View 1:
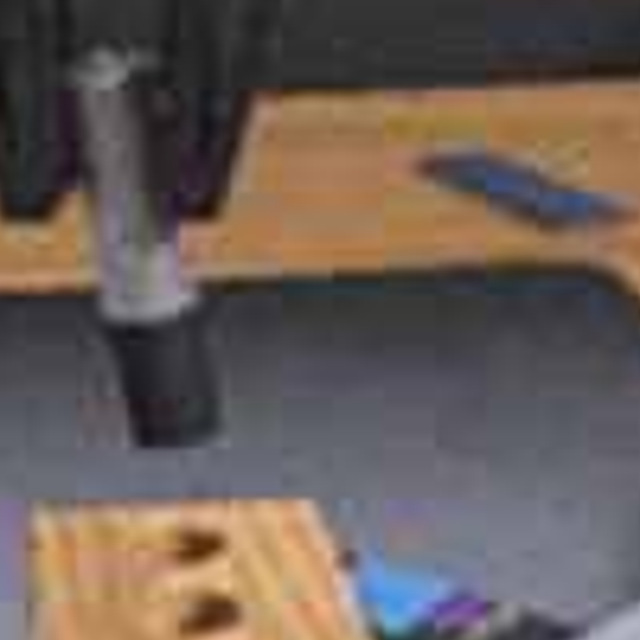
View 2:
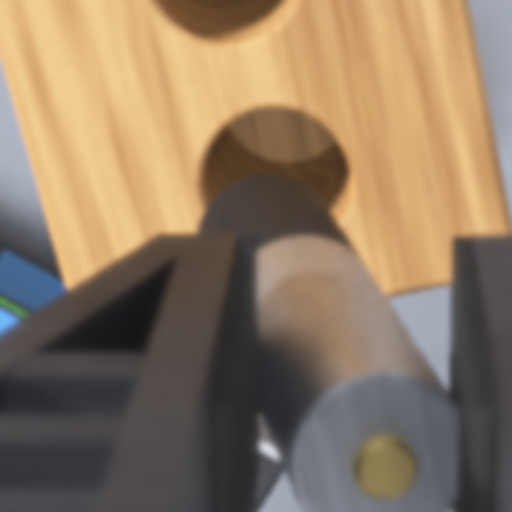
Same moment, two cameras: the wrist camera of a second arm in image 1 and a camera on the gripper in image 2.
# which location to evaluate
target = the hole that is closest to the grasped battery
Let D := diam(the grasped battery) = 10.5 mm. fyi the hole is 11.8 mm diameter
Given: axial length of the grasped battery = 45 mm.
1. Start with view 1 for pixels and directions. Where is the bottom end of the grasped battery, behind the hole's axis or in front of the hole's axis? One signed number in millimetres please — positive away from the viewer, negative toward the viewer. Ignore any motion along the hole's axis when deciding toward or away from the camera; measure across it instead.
0.6

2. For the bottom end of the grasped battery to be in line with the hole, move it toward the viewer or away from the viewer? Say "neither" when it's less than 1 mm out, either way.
neither

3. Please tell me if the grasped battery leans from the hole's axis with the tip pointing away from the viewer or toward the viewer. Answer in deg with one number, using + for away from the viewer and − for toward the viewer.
-1.0

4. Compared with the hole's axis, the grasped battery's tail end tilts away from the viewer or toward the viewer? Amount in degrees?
Away, 1.0 degrees

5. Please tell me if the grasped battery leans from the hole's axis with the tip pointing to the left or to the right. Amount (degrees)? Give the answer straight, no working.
Right, 10.6 degrees
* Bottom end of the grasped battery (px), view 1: (177, 436)
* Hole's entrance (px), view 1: (174, 543)
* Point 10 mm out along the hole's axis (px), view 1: (174, 468)
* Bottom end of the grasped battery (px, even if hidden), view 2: (265, 242)
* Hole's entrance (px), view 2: (276, 183)
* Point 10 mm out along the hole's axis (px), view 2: (272, 218)
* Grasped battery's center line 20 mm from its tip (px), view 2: (311, 328)
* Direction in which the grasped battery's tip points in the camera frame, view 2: [-0.21, -0.41, 0.89]
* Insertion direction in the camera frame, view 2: [-0.03, -0.42, 0.91]
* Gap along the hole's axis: 13.8 mm
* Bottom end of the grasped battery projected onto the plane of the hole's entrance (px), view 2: (272, 191)
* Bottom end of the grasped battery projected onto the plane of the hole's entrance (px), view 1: (177, 541)
